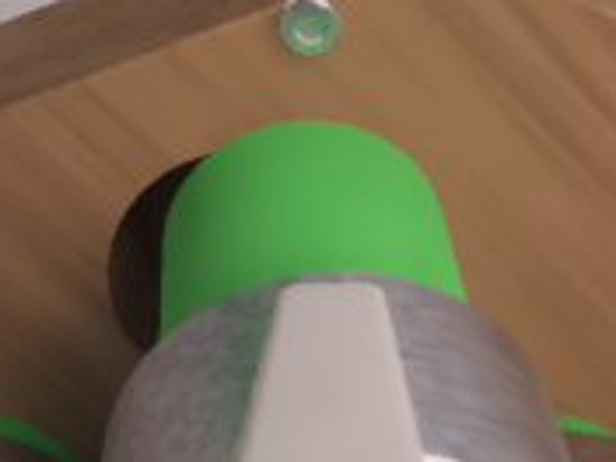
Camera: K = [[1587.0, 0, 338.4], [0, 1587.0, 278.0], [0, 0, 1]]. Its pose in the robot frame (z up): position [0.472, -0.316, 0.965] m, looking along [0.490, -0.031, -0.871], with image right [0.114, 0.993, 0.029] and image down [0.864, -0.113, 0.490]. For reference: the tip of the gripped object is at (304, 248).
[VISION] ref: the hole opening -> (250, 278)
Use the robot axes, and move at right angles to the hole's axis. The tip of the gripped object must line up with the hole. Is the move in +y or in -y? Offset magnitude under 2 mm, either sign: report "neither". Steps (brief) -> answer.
Move right ≈ -6.0 mm, along [0.14, 0.99, 0.00]
Move away from the camera ≈ 4.4 mm, along [0.99, -0.14, 0.00]
y: -6.0 × 0.99 + 4.4 × -0.14 = -6.6 mm
Answer: -y
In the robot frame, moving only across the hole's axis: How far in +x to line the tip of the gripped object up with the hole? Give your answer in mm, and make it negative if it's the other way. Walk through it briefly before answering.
Move right ≈ -6.0 mm, along [0.14, 0.99, 0.00]
Move away from the camera ≈ 4.4 mm, along [0.99, -0.14, 0.00]
x: -6.0 × 0.14 + 4.4 × 0.99 = 3.5 mm
Answer: 3.5
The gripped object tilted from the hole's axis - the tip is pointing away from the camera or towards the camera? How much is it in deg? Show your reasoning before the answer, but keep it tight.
Tip at (304, 248)
10 mm back along its center line: (310, 296)
If it were straight, that would be at (305, 294)
The difference has a component of 2.1 px away from the camera
At about 8.35 px/mm, that's 2.1 / 8.35 = 0.3 mm
Its tail end leans asin(0.3 / 10) = 2° that way, so its tip points towards the camera
Answer: towards, 2°
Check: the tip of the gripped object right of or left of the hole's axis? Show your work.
Tip at (304, 248), hole at (250, 278)
Gap along the axis ≈ 1.0 mm
Pushed straight in, it lands at (304, 244)
Its miss has a component of 54.1 px right
Scale that way ≈ 9.06 px/mm
Offset = 54.1 / 9.06 = 6.0 mm
Answer: right
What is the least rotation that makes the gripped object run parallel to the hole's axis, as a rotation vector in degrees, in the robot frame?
[3, -2, 0]
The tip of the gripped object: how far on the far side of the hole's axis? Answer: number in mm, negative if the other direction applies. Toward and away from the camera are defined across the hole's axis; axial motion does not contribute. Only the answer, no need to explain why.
-4.4
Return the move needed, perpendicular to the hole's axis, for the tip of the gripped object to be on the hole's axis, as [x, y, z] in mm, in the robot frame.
[3.5, -6.5, 0.0]
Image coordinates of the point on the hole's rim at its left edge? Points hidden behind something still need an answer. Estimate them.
(107, 277)
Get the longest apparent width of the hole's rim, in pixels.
284 px
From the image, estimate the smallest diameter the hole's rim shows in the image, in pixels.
247 px
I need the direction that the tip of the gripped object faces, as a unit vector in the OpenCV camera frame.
[-0.08, -0.51, 0.86]
